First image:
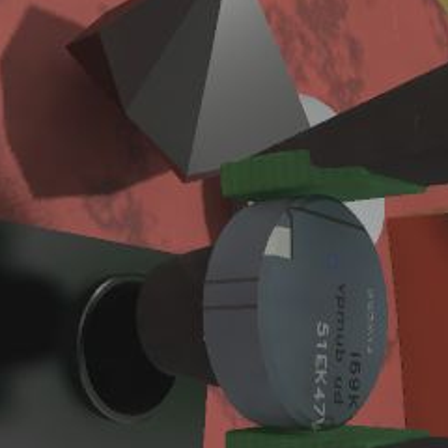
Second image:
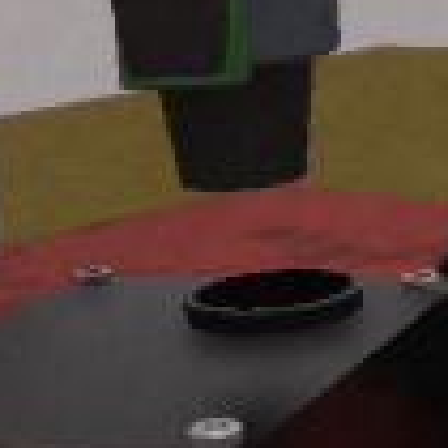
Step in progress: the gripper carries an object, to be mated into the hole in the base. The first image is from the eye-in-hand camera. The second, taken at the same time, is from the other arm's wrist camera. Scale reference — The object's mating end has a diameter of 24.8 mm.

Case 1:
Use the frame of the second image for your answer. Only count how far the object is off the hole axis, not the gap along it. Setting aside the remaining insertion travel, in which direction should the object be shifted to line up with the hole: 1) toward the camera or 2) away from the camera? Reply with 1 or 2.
1
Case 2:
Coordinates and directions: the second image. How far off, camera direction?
7.4 mm too far from the camera.
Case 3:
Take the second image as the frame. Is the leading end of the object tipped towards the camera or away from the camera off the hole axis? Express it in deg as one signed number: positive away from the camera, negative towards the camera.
-1
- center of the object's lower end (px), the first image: [178, 316]
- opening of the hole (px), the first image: [135, 348]
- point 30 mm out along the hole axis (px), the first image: [261, 350]
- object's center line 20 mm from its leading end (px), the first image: [271, 313]
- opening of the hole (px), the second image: [273, 288]
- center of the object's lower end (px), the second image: [243, 179]
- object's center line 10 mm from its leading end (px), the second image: [239, 118]
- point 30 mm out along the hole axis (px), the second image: [257, 102]
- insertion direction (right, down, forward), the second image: [0.07, 0.99, 0.10]
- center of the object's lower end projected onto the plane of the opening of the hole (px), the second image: [252, 279]
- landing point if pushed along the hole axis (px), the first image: [112, 317]
